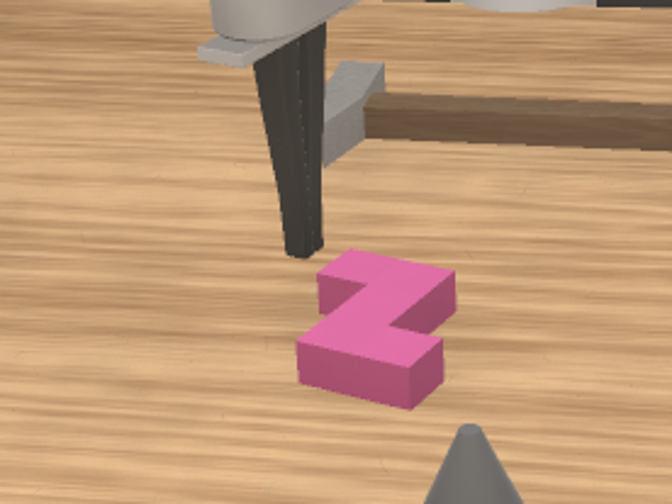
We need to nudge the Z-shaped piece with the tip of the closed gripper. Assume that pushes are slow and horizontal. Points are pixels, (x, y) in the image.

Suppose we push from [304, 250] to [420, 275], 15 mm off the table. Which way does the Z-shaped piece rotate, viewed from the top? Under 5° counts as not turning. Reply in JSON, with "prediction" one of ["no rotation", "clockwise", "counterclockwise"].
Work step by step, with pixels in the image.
In the image, it goes mostly right.
The center of mass is at [378, 325]. Projected to the push's height, it's at [378, 313].
The push's line passes above the center of mass.
Pushing right, above the center of mass, turns it clockwise.
Answer: {"prediction": "clockwise"}
